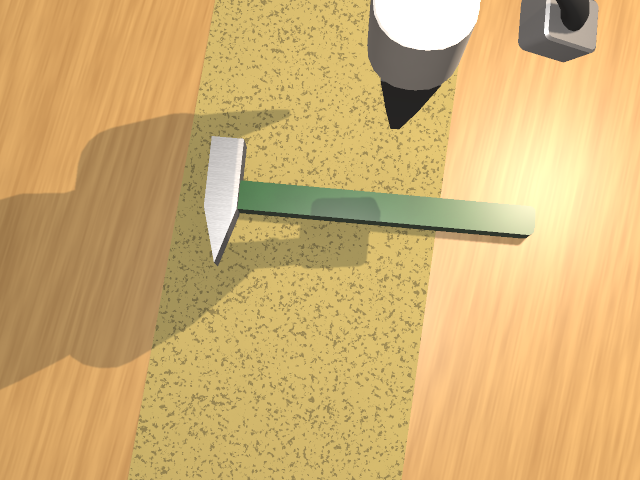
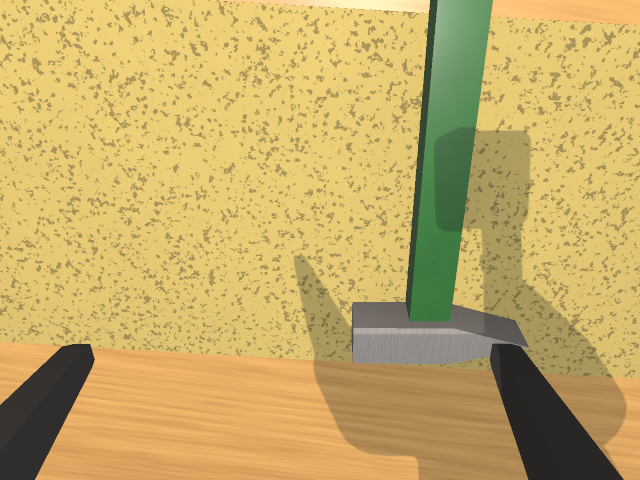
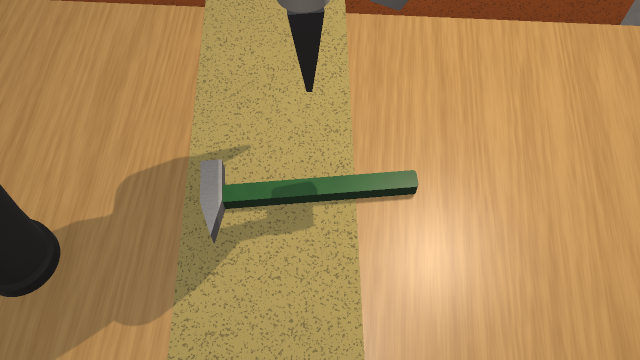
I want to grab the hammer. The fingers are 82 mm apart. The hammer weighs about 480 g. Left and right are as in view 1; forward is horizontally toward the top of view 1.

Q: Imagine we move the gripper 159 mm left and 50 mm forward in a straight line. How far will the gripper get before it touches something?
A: All the way
